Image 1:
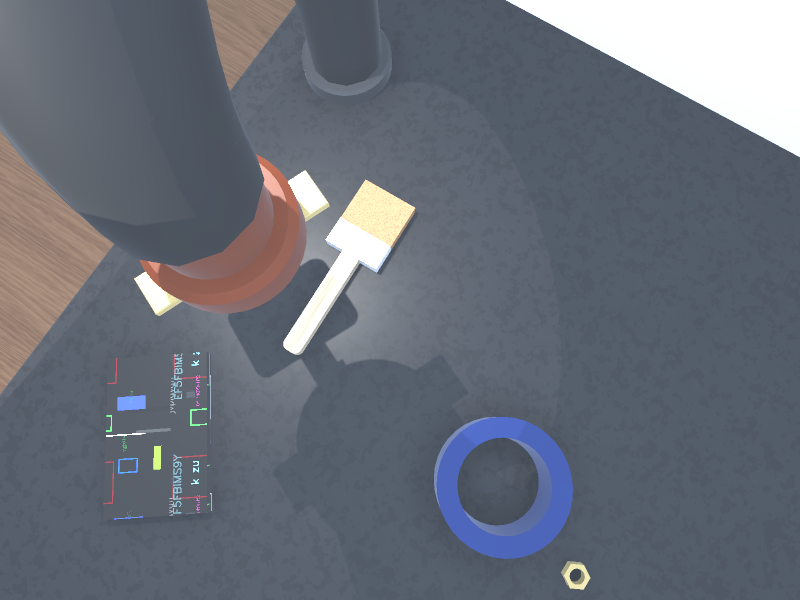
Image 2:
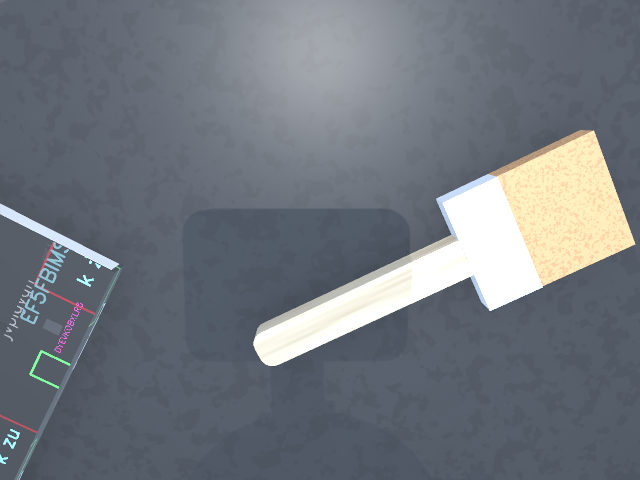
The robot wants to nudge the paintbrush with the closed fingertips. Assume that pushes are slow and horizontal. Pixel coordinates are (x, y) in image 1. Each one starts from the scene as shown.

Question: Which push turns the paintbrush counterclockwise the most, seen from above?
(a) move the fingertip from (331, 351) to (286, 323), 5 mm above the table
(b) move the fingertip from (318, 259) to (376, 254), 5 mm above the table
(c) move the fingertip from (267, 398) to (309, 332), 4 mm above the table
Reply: (b)
